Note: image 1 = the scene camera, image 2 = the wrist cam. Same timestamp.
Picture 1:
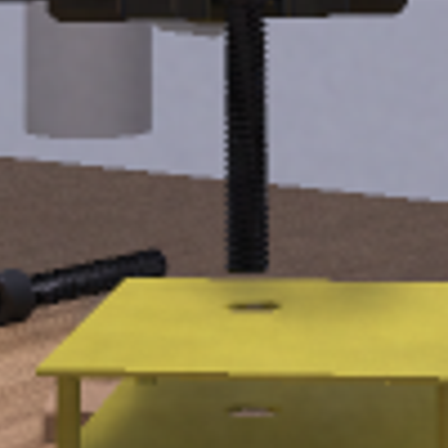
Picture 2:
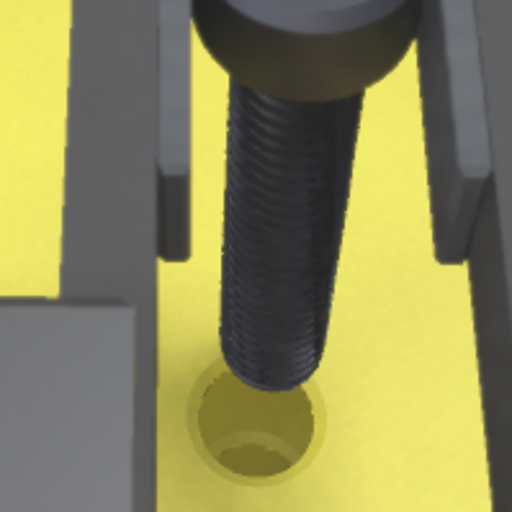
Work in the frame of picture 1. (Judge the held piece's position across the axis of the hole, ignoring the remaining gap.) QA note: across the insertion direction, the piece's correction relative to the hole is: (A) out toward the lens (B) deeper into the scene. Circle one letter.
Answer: B
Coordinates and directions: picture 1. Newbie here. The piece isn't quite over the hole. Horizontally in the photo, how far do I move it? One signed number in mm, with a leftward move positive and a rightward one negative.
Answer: -1 mm
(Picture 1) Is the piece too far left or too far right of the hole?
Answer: left
